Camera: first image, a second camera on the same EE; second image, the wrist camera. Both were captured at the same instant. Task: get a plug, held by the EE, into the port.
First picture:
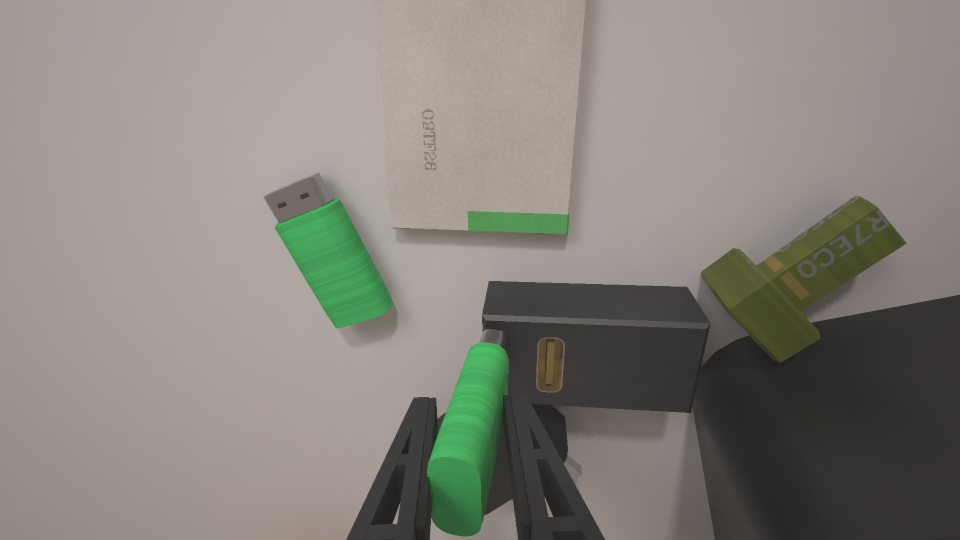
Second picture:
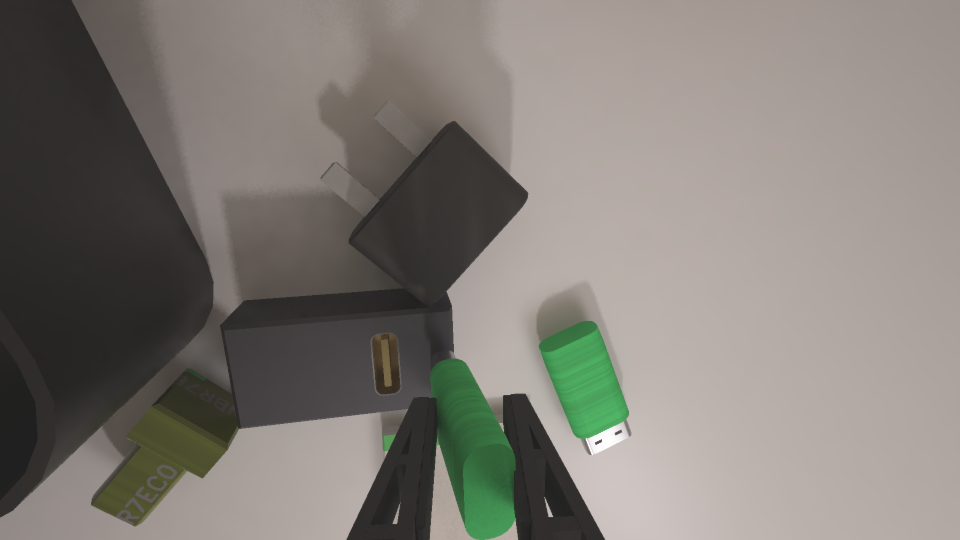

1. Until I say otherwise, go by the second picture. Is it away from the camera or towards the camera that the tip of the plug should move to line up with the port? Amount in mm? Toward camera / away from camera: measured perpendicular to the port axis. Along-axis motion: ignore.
5 mm towards

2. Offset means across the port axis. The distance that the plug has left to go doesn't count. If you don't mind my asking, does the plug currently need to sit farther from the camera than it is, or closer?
closer

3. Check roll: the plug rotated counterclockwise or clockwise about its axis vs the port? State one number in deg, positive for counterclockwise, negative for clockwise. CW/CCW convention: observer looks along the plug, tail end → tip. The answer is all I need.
0

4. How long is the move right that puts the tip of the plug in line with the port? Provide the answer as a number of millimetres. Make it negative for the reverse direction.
-16

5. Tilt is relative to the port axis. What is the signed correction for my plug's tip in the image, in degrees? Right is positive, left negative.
5°
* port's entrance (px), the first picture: [550, 365]
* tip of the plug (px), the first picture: [494, 356]
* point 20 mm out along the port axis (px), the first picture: [552, 413]
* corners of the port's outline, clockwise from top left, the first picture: [539, 338], [563, 339], [560, 391], [537, 390]
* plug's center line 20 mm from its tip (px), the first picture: [480, 404]
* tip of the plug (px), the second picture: [444, 380]
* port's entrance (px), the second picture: [386, 364]
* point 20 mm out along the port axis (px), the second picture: [385, 400]
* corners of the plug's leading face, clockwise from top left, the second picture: [431, 352], [454, 349], [456, 406], [434, 410]
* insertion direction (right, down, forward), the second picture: [-0.18, -0.24, 0.95]
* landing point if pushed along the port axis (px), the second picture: [442, 374]
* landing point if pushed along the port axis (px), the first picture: [495, 349]

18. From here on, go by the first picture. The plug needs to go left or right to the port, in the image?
Right
